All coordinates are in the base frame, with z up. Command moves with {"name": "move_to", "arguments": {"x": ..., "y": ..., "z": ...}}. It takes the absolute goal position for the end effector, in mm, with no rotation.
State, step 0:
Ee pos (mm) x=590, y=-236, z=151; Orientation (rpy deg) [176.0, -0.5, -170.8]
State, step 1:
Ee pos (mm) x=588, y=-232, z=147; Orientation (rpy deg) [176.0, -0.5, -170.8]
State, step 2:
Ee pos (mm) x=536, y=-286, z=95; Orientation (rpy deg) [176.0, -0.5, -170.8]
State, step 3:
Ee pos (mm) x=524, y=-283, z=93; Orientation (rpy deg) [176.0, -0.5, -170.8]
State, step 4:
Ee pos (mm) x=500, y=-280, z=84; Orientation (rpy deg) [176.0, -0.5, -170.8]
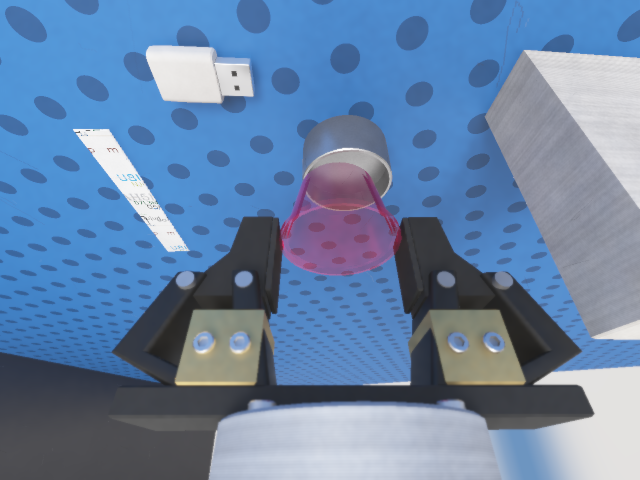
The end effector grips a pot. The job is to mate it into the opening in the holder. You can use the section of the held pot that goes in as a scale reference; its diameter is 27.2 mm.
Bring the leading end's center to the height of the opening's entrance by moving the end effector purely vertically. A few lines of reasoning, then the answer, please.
Now at x=500, y=-280, z=84
Move by x=0, y=0, z=-16
x: 500 + 0 = 500
y: -280 + 0 = -280
z: 84 - 16 = 68
Final answer: {"name": "move_to", "arguments": {"x": 500, "y": -280, "z": 68}}
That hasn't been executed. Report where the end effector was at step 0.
x=590, y=-236, z=151
